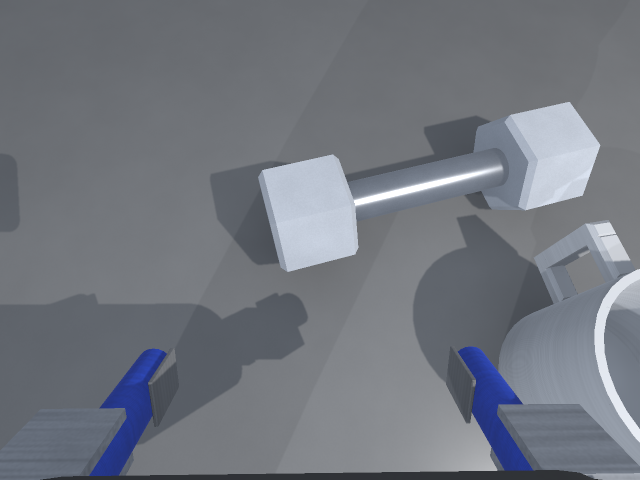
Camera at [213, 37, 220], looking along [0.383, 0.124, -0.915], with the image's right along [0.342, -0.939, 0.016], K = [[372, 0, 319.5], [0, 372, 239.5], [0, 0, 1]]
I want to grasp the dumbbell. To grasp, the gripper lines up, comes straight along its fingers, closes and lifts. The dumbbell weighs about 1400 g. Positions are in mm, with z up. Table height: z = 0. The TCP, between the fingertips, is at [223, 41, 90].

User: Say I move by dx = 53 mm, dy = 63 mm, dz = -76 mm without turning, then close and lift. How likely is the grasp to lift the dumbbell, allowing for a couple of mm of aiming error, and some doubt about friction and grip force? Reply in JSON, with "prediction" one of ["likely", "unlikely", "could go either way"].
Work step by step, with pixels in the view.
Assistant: Open fingertips: [169, 252] and [321, 251]
Their height above the table: 15 mm
Way in: a finger hits the dumbbell at [323, 250].
Answer: {"prediction": "unlikely"}

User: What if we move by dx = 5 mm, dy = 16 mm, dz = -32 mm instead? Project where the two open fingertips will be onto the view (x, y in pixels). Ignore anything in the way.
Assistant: [173, 348] and [388, 347]

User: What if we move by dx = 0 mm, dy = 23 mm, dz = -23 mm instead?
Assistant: [144, 351] and [372, 349]
